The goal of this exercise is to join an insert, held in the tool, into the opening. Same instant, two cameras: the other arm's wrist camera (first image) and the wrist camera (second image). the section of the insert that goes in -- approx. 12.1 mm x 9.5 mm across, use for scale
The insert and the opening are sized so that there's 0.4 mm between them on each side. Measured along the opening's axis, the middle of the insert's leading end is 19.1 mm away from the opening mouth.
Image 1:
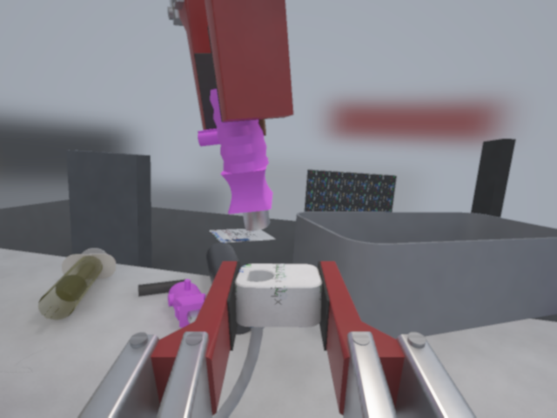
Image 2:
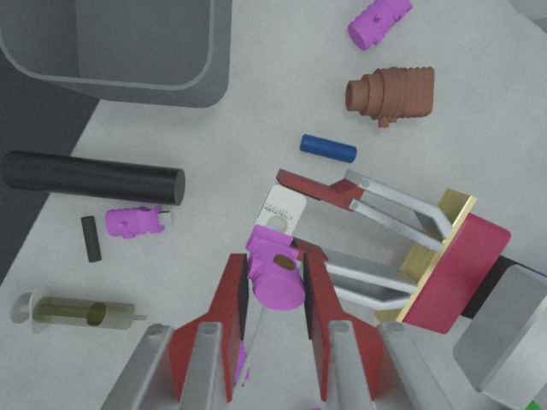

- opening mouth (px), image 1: (257, 275)
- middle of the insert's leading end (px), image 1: (255, 225)
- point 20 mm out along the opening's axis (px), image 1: (257, 225)
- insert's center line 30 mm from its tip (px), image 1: (243, 150)
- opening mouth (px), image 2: (277, 225)
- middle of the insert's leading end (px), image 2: (267, 233)
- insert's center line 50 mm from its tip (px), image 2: (280, 292)
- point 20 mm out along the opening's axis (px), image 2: (277, 236)
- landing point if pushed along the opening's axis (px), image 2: (267, 223)
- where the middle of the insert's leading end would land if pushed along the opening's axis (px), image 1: (256, 269)

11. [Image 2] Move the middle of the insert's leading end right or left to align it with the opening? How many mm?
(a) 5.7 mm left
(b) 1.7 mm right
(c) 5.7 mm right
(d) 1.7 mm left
c

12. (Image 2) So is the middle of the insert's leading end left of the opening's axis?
yes

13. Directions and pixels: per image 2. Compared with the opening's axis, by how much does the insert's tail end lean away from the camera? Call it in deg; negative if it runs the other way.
10.4

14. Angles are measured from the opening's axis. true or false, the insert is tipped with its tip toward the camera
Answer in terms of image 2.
true

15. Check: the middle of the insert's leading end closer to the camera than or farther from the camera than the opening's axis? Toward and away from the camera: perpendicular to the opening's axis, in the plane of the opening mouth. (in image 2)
closer

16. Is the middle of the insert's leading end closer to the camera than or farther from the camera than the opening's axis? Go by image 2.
closer

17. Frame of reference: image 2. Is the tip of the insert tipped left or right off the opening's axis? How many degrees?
left, 7.7°

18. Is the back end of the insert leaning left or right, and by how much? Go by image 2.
Right, 7.7°

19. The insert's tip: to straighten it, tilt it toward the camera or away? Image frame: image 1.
Toward, by 10.5°.

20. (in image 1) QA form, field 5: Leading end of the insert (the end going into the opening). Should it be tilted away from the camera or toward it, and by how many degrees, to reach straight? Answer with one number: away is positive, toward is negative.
-10.5°
